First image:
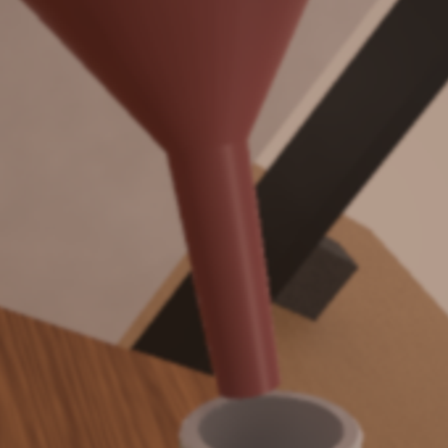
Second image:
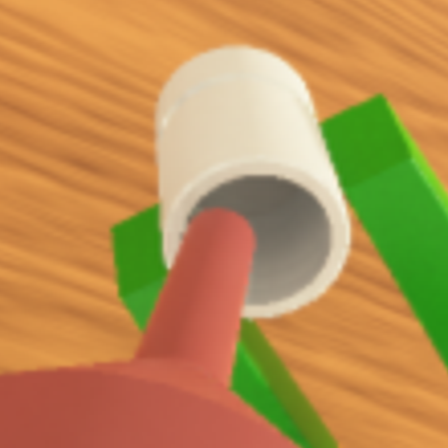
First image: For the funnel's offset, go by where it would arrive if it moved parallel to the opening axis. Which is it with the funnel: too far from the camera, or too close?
Too far from the camera, 3.4 mm.

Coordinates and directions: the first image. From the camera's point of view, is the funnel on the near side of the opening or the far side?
The far side.

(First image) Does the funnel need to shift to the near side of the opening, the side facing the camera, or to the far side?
near

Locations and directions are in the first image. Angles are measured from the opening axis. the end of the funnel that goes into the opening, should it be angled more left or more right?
left

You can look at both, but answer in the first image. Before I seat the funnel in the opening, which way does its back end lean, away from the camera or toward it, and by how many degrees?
Away from the camera, by 6 degrees.

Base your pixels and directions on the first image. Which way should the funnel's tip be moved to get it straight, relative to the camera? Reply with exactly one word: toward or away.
away

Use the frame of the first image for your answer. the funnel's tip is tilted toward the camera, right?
yes

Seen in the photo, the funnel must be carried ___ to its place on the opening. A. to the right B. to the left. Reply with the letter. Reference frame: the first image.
A
